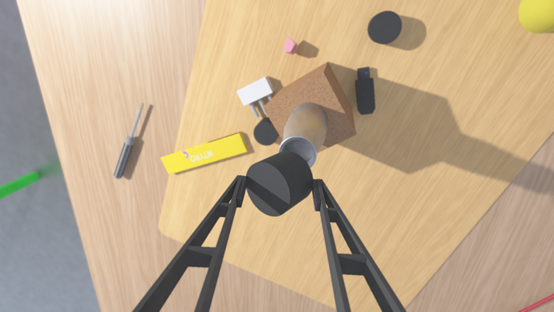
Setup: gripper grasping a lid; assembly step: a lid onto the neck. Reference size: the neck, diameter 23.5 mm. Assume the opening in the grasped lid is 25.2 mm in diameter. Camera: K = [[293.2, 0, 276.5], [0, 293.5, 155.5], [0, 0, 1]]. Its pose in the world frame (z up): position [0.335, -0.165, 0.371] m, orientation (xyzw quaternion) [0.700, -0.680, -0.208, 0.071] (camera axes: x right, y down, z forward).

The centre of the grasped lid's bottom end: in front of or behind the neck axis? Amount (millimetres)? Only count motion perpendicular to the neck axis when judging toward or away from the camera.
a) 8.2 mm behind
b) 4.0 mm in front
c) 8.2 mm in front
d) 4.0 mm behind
d
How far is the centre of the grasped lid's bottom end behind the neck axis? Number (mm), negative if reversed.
4.0
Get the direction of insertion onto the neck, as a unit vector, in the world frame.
[0.00, 0.00, -1.00]
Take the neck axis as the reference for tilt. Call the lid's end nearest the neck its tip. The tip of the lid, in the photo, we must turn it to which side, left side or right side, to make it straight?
left
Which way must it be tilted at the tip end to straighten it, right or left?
left
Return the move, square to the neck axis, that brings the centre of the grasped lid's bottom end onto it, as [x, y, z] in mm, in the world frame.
[4.0, -0.6, 0.0]
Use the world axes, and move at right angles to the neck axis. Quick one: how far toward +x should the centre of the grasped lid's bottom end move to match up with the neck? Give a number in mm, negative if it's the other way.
4.0
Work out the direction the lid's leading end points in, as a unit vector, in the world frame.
[-0.04, -0.45, -0.89]
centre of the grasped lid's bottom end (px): (291, 175)
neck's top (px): (297, 154)
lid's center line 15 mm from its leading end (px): (274, 185)
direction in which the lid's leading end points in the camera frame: [0.61, -0.27, 0.74]
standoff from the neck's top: 20.7 mm
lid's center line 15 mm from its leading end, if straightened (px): (286, 189)
